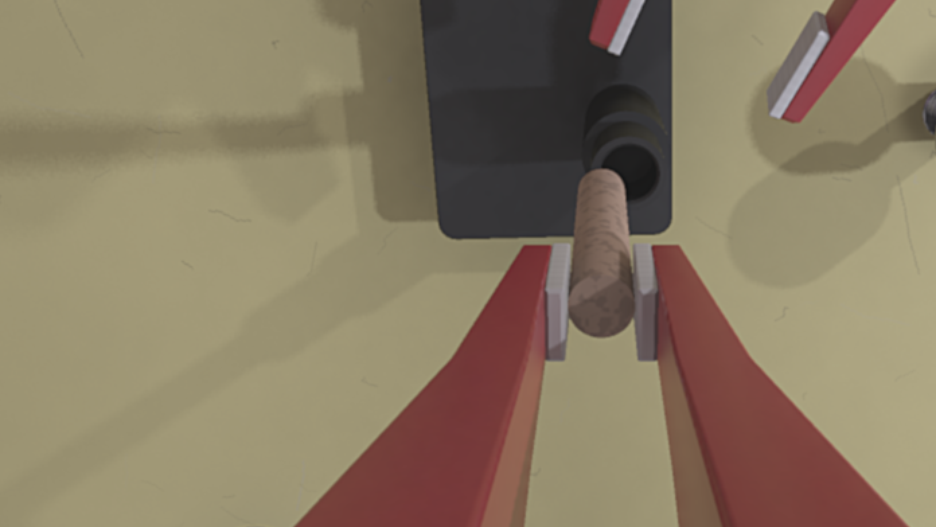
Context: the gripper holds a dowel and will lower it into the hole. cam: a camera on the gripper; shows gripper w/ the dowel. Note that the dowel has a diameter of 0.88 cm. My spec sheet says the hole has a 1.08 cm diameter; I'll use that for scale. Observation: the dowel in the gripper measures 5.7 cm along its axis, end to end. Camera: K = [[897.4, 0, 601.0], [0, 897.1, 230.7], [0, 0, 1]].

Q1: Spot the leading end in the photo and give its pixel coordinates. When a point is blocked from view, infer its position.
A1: (601, 191)
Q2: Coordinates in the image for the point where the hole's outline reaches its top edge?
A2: (629, 146)
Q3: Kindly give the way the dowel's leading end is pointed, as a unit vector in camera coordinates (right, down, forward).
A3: [0.00, -0.30, 0.95]
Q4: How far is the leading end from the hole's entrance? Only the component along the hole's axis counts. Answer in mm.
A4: Hard to tell when looking along the axis: probably 0 to 4 mm. A look from the side would settle it.
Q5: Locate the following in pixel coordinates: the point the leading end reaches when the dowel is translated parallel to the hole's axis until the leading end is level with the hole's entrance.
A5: (601, 191)
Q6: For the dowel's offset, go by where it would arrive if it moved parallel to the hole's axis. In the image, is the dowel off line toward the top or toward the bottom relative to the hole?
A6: Toward the bottom
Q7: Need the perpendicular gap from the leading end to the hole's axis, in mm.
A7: 6.1
